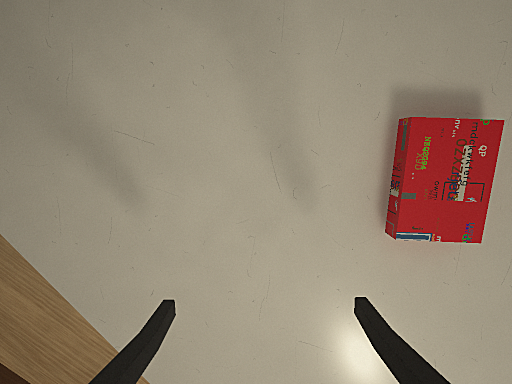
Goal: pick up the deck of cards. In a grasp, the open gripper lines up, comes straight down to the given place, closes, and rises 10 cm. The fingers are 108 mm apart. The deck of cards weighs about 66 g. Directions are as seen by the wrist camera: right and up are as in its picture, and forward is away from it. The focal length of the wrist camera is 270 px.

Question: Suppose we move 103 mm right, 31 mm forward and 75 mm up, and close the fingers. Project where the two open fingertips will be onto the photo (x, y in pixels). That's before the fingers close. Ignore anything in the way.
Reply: (331, 185) and (483, 181)

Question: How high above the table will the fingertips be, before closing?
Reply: 5 mm

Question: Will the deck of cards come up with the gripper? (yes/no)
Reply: yes

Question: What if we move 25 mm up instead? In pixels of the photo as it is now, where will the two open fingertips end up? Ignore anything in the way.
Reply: (175, 266) and (354, 263)

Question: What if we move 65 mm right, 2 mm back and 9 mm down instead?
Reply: (282, 324) and (465, 322)
